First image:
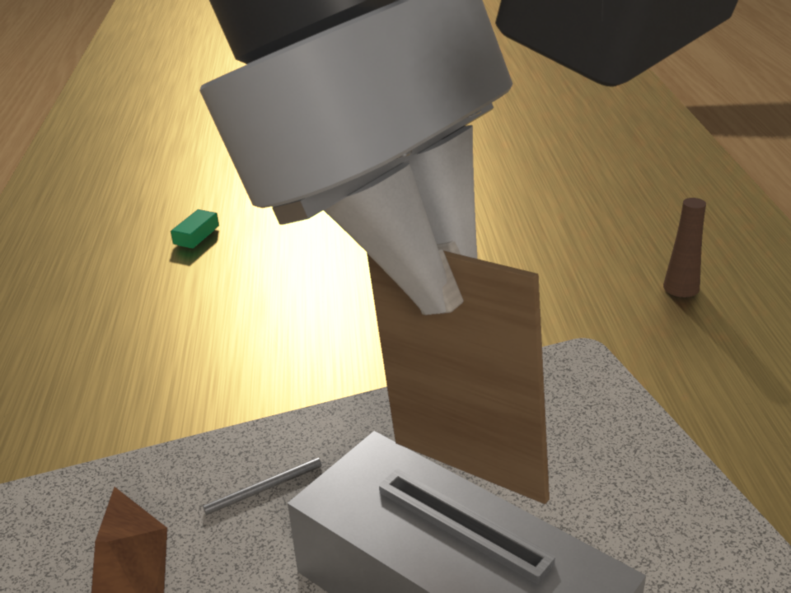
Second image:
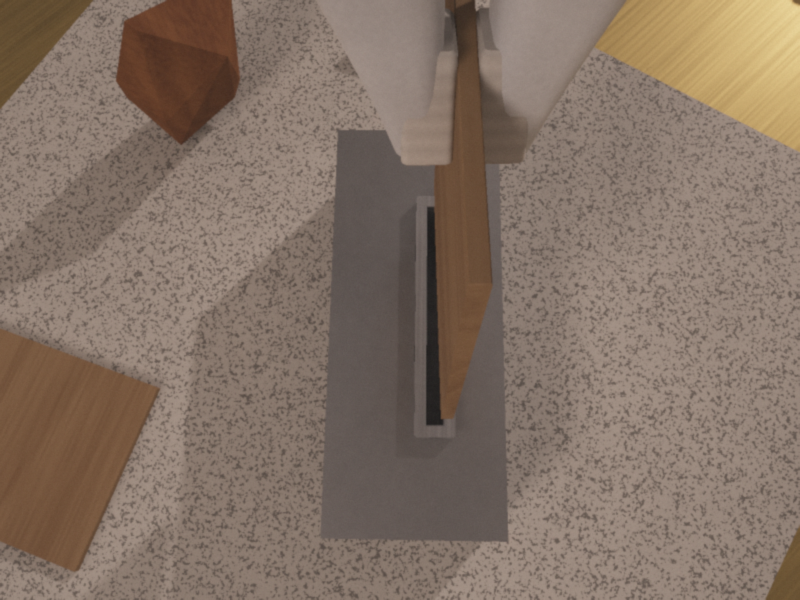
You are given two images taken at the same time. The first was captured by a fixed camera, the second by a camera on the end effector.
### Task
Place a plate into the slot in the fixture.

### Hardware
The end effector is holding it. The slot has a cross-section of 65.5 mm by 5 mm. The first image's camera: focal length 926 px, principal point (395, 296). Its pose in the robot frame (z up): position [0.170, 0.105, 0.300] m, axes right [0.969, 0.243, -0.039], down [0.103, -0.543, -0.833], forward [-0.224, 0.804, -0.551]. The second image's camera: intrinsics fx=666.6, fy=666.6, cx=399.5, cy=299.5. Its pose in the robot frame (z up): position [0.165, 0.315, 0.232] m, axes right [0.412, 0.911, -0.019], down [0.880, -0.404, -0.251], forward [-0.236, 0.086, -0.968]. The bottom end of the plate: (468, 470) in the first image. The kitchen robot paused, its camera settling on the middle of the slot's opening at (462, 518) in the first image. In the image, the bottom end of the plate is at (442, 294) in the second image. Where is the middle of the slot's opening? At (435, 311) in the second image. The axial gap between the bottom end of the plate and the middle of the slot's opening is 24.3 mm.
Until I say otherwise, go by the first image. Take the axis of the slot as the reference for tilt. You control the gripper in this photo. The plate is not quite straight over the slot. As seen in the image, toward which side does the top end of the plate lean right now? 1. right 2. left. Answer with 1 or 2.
2
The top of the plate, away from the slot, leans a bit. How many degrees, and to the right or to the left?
5° to the left
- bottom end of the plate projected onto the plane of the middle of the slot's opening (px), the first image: (468, 518)
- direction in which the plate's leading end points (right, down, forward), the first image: [0.12, 0.86, 0.50]
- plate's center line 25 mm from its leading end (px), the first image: (462, 413)
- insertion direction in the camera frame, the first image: [0.04, 0.83, 0.55]
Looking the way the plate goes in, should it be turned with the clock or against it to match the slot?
With it
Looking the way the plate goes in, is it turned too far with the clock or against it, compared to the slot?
Against it
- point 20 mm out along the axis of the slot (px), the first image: (462, 479)
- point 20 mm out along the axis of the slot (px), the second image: (437, 293)
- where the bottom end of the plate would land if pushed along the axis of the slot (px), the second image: (439, 316)
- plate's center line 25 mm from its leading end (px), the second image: (447, 254)
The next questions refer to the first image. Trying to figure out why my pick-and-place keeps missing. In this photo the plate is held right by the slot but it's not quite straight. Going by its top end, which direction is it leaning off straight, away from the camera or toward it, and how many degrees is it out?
Away from the camera, 3°
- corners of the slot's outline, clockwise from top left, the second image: (427, 205), (443, 206), (443, 425), (425, 425)
